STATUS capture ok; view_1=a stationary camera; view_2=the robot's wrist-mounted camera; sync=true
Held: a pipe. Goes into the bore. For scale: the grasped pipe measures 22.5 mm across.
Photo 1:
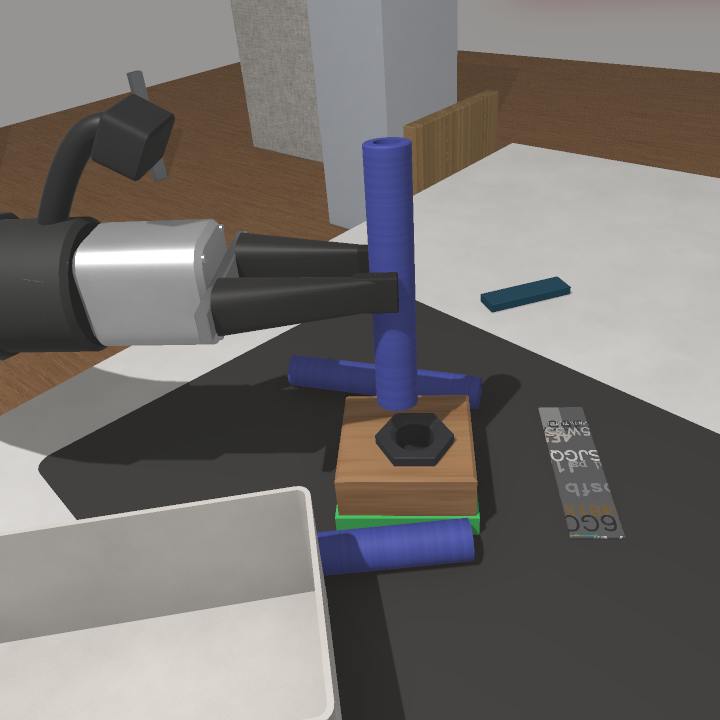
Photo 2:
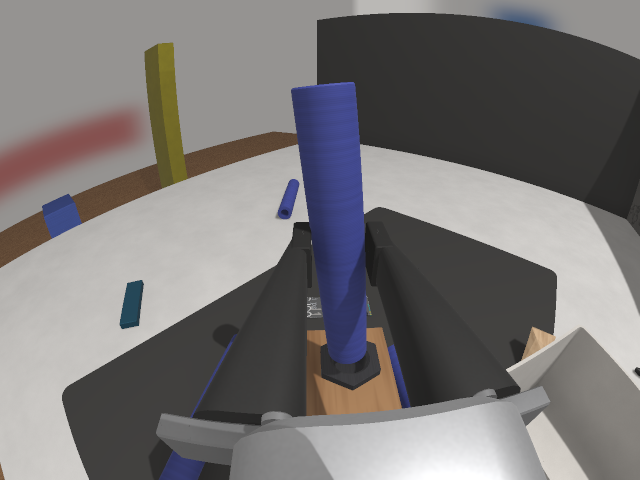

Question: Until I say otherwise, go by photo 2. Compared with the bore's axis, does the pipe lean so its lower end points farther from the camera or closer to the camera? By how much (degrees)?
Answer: 1 degree farther
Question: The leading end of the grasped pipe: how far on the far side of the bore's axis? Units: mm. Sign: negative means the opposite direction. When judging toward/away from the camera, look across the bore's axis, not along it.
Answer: -9
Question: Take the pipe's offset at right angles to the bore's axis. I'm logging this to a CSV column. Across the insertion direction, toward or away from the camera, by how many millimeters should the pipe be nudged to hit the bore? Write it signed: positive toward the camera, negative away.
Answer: -9
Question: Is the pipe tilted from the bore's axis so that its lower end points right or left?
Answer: right
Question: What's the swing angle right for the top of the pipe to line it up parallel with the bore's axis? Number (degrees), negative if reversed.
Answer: 6
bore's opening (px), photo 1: (414, 434)
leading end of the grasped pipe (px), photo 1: (397, 400)
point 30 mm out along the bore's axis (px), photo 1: (412, 391)
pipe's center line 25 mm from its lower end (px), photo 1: (395, 360)
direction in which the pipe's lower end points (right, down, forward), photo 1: [0.06, 0.88, 0.48]
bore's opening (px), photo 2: (349, 357)
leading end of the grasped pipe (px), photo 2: (347, 348)
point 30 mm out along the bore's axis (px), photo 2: (353, 327)
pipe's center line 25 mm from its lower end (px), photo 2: (345, 319)
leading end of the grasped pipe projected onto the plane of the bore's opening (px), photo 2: (345, 368)
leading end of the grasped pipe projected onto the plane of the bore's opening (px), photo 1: (399, 429)
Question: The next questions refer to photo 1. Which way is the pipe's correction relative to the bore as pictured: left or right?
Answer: Right
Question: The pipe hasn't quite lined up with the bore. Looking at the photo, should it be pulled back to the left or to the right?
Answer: It should be pulled back to the right.
